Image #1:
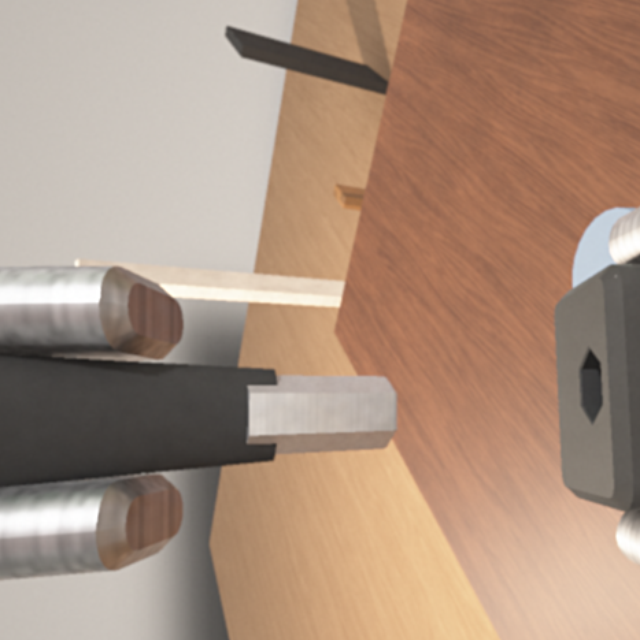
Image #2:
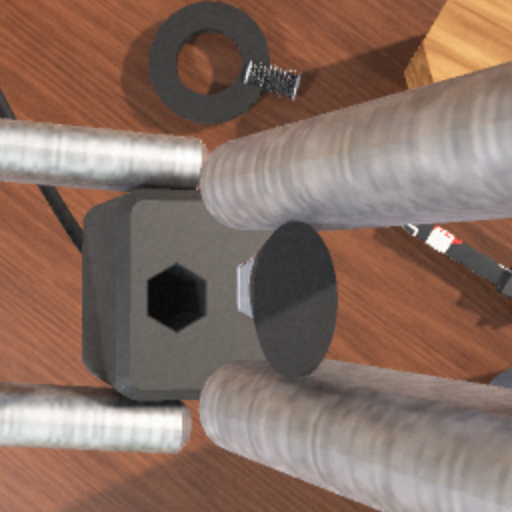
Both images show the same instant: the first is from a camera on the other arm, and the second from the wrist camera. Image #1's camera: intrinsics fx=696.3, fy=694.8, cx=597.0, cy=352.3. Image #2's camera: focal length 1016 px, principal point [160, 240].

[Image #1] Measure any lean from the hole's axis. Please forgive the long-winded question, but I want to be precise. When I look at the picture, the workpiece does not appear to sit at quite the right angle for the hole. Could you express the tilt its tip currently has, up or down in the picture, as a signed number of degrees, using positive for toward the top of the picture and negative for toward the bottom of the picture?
-1.6°

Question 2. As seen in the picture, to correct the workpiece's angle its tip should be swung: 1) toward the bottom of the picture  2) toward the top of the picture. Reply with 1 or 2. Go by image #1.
2
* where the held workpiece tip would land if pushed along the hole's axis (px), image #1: [578, 403]
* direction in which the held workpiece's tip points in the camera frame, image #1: [0.82, 0.03, 0.57]
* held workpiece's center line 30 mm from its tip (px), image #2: [286, 295]
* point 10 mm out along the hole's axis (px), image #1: [513, 388]

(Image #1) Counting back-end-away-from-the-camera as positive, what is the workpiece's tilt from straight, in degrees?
-15.5 degrees

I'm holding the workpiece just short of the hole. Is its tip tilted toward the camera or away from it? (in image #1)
Away from the camera.
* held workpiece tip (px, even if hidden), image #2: [268, 284]

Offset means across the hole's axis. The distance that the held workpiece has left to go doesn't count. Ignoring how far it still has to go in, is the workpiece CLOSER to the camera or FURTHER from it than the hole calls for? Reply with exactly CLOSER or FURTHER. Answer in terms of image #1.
FURTHER
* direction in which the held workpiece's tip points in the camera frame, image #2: [0.05, 0.01, 1.00]
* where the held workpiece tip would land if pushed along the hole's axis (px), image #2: [213, 282]
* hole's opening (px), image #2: [176, 297]
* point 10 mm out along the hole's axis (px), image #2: [194, 299]
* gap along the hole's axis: 24.7 mm
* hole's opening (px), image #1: [590, 385]
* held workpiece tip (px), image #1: [386, 412]
